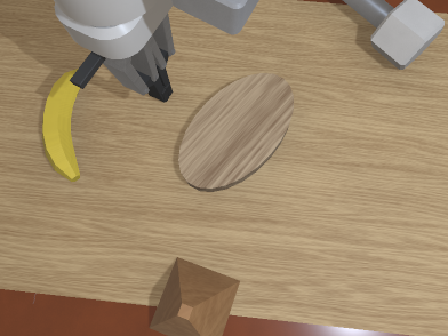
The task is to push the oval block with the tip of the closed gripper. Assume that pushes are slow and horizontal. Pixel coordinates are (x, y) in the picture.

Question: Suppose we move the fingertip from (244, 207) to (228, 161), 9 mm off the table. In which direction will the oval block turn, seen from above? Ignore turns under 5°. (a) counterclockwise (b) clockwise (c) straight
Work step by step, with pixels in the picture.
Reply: In the picture, it goes mostly up.
The center of mass is at (238, 130).
The push's line passes left of the center of mass.
Pushing up, left of the center of mass, turns it clockwise.
Answer: b
